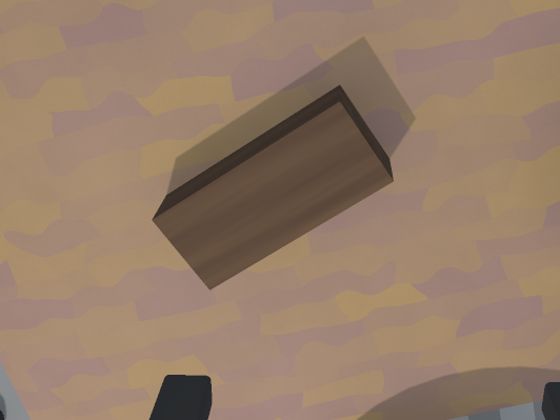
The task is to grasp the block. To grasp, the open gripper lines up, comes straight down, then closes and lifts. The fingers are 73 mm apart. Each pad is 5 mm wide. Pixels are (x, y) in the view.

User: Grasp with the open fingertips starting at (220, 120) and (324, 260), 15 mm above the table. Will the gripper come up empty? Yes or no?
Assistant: No
